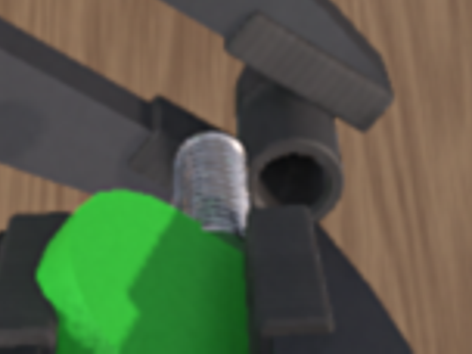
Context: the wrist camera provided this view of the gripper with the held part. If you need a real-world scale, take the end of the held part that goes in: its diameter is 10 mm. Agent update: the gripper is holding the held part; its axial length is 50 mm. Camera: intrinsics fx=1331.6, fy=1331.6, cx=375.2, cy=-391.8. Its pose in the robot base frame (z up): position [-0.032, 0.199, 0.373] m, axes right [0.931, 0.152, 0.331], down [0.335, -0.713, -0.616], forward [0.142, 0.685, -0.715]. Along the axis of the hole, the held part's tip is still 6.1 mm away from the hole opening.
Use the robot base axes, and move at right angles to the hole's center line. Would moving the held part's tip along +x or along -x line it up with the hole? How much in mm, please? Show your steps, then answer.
Move right ≈ 11.3 mm, along [0.92, 0.27, 0.28]
Move farther from the camera ≈ 9.9 mm, along [0.38, -0.51, -0.77]
x: 11.3 × 0.92 + 9.9 × 0.38 = 14.2 mm
So: +x, 14.2 mm

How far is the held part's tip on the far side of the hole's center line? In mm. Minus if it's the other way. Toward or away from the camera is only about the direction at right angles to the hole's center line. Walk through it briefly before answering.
Tip at (210, 162), hole at (291, 186)
Gap along the axis ≈ 6.1 mm
Pushed straight in, it lands at (209, 135)
Its miss has a component of 59.6 px closer to the camera
Scale that way ≈ 6.0 px/mm
Offset = 59.6 / 6.0 = 9.9 mm
So: -9.9

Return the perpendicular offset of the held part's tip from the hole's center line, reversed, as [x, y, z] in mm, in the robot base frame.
[14.2, -2.0, -4.4]

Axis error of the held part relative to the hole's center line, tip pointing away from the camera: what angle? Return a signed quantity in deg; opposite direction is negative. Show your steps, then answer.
If it were straight, the held part would be seen about 37° from end-on
It's seen about 33° from end-on
Its tail end leans 37 - 33 = 4° closer to the camera, so its tip points farther from the camera
So: 4

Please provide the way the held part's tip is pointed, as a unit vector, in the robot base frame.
[-0.05, 0.78, -0.62]

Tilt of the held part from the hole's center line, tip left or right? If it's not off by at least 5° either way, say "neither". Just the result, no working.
neither
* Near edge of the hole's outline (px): (290, 156)
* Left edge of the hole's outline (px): (256, 190)
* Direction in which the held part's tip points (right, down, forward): [-0.13, -0.19, 0.97]
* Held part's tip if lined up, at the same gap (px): (294, 215)
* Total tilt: 3°
